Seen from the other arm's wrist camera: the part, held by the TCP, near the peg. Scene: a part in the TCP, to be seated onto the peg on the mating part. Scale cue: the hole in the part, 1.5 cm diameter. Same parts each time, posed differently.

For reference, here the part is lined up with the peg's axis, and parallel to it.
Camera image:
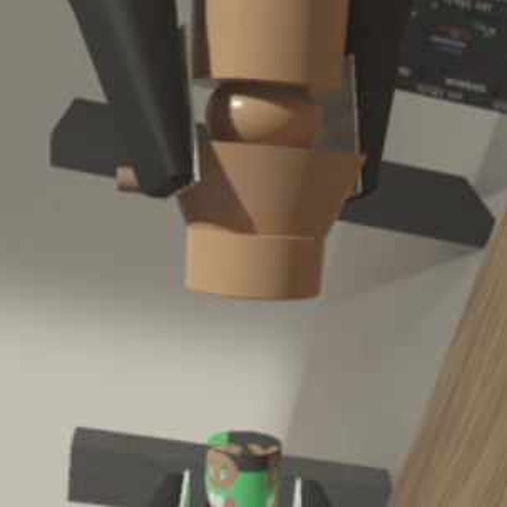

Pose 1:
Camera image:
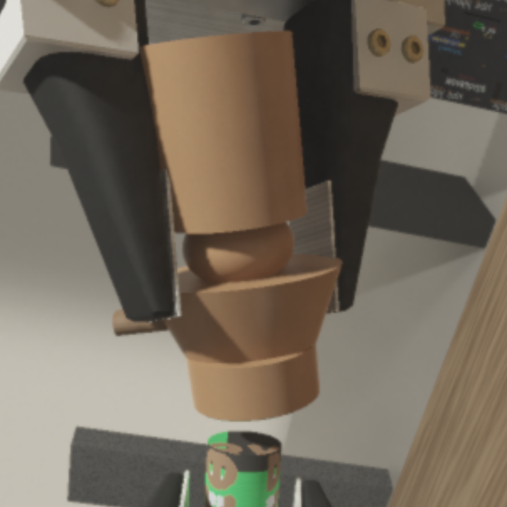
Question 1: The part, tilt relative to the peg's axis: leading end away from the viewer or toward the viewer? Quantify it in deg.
6° away
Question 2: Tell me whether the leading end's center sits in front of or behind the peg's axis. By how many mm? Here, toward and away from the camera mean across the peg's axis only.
2.1 mm behind
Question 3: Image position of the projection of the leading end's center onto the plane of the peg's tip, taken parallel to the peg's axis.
[254, 439]

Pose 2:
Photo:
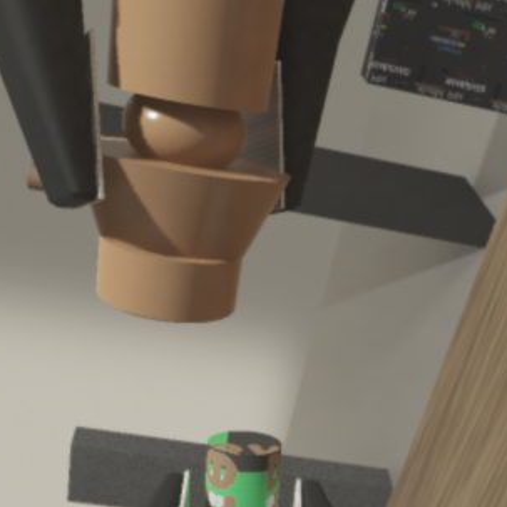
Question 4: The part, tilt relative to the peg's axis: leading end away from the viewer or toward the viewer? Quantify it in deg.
9° away
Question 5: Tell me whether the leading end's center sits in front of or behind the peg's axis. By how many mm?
2.1 mm in front
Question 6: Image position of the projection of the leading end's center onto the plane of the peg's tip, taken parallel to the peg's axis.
[163, 442]

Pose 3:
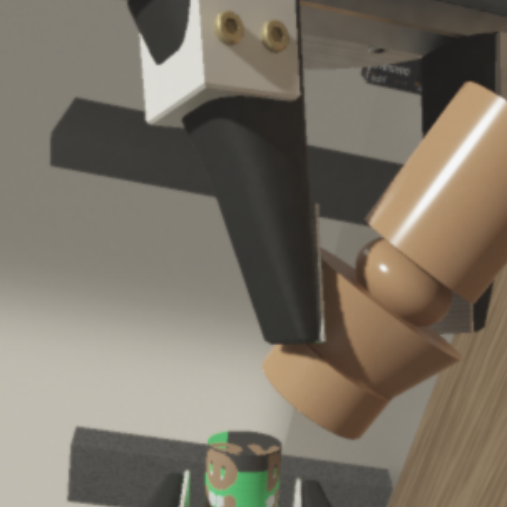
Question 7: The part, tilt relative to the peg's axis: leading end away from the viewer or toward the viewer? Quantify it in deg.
4° away
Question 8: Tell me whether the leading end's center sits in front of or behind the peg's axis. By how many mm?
6.3 mm behind
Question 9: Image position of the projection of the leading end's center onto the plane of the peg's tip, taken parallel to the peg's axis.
[308, 436]

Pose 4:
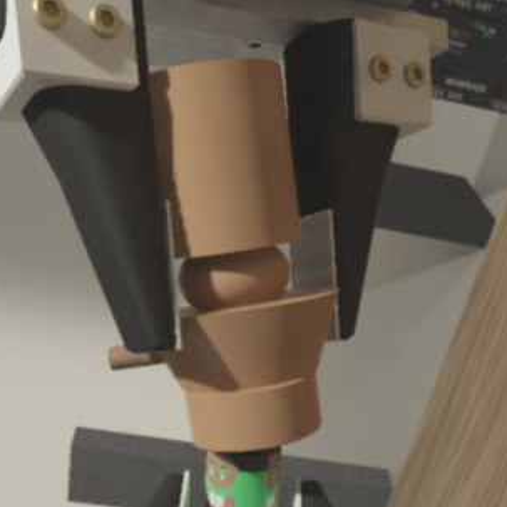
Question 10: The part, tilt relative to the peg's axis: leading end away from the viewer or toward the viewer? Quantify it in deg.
2° toward
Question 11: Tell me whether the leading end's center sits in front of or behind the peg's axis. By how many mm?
4.4 mm in front
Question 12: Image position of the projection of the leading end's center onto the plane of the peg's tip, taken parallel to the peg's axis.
[256, 450]

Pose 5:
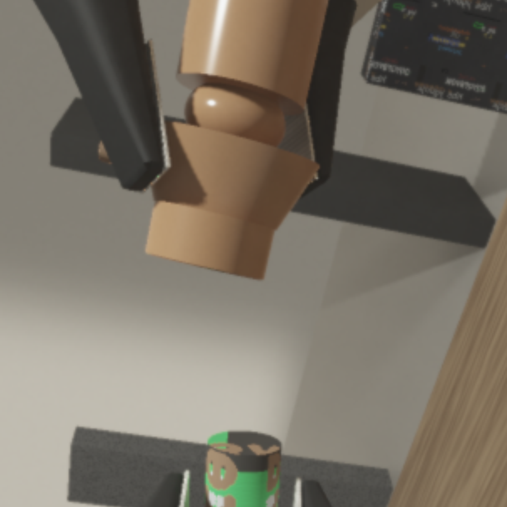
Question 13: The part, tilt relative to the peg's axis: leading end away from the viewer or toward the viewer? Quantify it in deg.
6° toward
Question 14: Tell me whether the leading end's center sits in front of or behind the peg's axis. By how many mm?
19.5 mm behind
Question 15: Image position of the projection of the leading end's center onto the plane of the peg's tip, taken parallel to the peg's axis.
[199, 411]
